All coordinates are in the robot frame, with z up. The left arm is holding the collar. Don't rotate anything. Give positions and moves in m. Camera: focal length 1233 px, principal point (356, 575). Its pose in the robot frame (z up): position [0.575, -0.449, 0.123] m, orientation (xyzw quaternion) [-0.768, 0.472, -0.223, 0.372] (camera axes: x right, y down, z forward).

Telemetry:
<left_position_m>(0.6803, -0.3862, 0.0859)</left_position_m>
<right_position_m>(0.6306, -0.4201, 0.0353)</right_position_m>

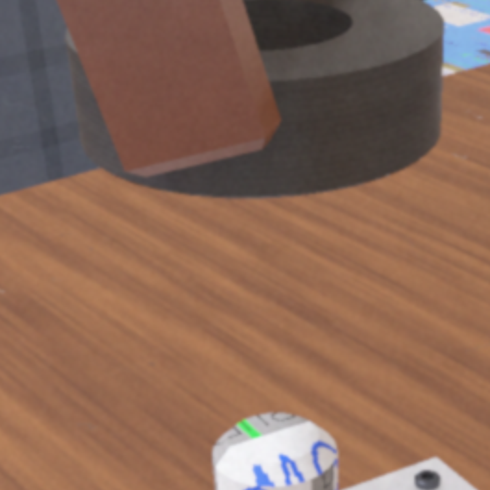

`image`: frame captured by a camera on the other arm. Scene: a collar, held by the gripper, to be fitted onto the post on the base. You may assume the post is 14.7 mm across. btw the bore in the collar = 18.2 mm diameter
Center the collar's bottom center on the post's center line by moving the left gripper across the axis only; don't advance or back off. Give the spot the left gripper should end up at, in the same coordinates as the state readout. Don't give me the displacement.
(0.6796, -0.3858, 0.0859)
